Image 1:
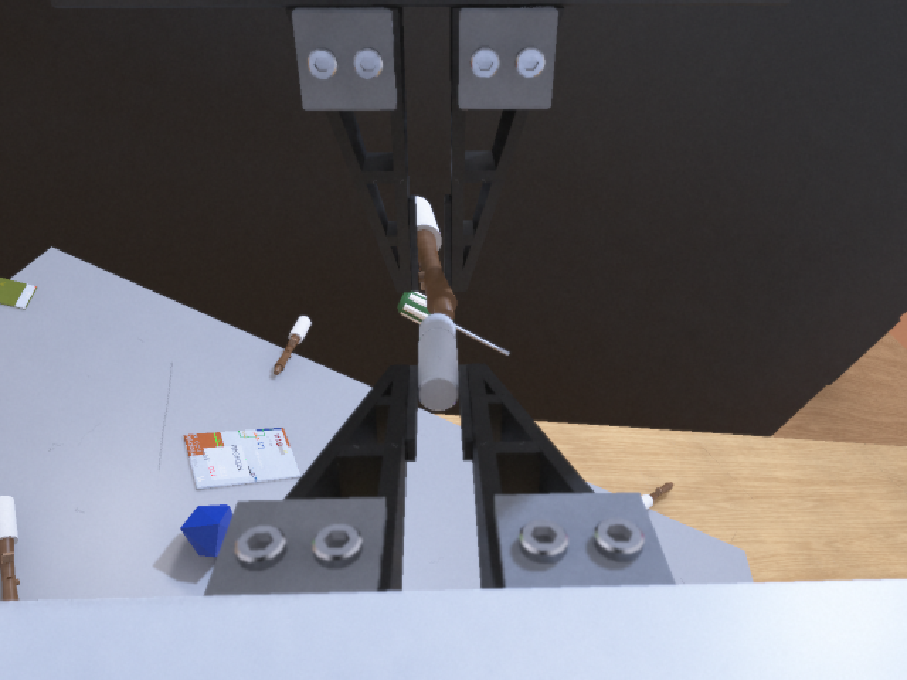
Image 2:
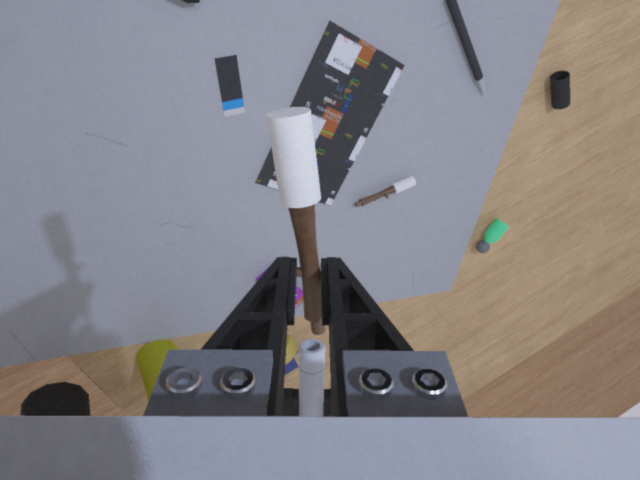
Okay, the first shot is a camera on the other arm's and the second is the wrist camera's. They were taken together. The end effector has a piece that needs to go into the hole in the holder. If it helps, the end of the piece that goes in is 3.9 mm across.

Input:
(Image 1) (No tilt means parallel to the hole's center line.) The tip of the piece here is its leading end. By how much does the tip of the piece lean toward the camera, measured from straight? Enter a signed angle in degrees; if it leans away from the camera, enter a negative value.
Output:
-3.6°
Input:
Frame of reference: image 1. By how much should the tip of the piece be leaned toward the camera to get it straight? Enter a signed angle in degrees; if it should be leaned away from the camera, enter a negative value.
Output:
3.6°
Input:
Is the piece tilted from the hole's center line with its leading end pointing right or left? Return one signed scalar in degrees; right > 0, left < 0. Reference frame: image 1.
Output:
7.4
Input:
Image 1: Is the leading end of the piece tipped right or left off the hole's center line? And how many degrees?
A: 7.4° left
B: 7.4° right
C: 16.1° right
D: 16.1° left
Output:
B
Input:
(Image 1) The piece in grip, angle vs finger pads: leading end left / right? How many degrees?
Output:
7.4° right
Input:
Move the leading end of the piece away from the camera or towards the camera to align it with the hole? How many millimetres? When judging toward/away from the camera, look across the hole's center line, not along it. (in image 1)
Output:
0.1 mm away
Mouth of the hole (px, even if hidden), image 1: [437, 328]
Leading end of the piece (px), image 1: [445, 316]
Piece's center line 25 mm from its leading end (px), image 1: [429, 264]
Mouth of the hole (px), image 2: [312, 345]
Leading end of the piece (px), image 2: [318, 330]
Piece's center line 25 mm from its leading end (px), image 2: [307, 249]
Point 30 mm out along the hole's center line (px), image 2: [313, 245]
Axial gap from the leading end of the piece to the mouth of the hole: 5.0 mm
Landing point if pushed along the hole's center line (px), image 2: [318, 346]
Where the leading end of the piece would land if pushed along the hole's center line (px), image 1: [445, 328]
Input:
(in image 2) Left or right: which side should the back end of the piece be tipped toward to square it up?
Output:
Right
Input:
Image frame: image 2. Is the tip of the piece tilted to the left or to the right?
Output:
The tip is tilted to the right.
